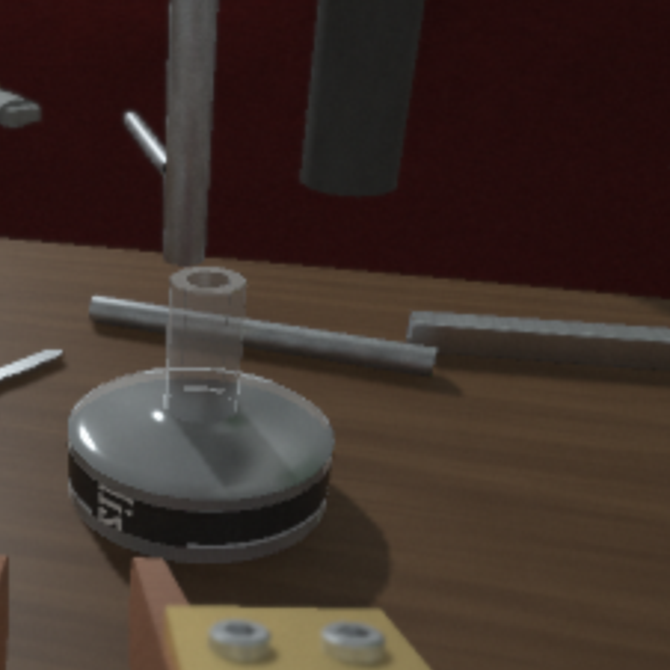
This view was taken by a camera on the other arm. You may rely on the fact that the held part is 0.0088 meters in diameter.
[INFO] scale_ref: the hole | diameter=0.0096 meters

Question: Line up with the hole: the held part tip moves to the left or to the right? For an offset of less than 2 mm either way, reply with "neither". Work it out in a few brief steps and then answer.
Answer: Lower end at (183, 258), hole at (208, 279)
Gap along the axis ≈ 5.6 mm
Pushed straight in, it lands at (182, 283)
Its miss has a component of 25.7 px to the left
Scale that way ≈ 4.67 px/mm
Offset = 25.7 / 4.67 = 5.5 mm
Final answer: right
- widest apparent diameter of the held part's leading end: 41 px
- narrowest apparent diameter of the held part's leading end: 16 px
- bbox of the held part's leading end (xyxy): [163, 250, 204, 266]
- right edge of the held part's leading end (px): (204, 258)
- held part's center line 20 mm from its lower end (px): (187, 165)
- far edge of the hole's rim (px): (208, 271)
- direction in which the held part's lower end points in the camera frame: [0.01, 0.85, 0.53]
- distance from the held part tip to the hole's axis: 6.2 mm
